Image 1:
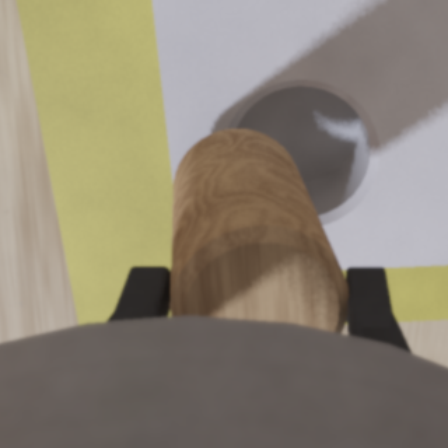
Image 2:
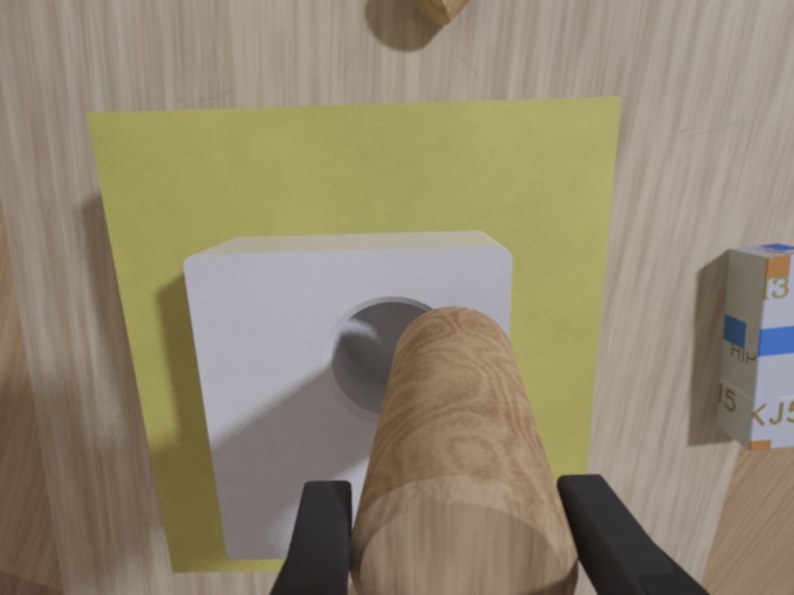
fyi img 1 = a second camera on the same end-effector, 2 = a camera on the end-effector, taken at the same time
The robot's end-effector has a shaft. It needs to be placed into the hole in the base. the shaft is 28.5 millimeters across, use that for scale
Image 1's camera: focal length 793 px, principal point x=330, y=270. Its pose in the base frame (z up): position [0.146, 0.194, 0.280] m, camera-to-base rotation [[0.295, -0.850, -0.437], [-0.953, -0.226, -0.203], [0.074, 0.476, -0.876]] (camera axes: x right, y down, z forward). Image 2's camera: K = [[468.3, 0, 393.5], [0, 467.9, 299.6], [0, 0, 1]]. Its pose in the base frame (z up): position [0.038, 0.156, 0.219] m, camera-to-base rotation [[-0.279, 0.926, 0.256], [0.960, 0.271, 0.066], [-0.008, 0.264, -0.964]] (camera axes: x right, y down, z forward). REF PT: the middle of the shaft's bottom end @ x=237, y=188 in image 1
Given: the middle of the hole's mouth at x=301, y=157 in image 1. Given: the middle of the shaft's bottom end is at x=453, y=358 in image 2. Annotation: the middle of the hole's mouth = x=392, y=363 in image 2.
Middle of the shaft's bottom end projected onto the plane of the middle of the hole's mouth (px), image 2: x=450, y=347

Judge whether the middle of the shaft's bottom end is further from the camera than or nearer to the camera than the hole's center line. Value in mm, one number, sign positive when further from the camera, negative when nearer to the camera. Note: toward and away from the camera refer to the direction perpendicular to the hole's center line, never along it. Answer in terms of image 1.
4.5
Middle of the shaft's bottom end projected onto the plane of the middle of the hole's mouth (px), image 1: x=237, y=176
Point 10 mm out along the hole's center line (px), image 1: x=303, y=173

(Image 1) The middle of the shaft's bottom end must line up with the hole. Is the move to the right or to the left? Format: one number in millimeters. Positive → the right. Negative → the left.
15.0

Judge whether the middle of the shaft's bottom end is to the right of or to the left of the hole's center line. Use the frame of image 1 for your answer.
Left

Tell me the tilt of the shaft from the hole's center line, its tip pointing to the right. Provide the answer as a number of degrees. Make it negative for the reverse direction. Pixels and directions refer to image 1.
-5.5
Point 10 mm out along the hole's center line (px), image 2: x=392, y=380

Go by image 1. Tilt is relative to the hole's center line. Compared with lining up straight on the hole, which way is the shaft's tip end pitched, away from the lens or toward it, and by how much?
Away from the lens, 3.7°
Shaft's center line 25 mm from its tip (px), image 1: x=245, y=228
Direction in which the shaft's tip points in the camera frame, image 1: [-0.17, -0.41, 0.89]

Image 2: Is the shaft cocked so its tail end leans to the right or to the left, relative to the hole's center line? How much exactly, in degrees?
6.0 deg left
